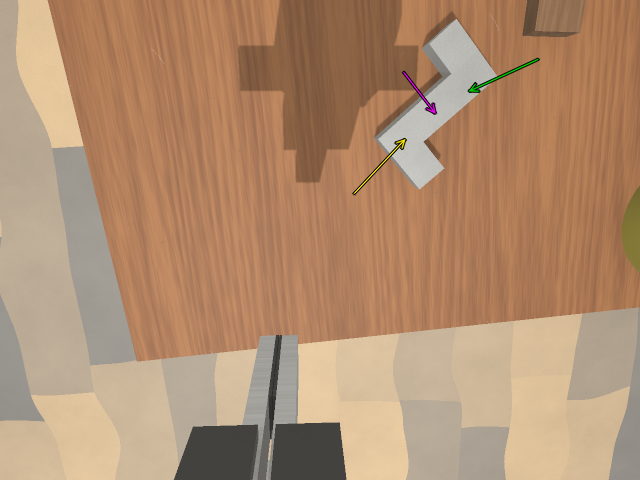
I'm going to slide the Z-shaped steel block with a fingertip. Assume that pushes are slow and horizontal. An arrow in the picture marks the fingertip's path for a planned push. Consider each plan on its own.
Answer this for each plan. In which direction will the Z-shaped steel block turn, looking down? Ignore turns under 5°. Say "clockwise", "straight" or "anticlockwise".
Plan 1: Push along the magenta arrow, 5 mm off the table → straight
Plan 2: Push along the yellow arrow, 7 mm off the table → straight
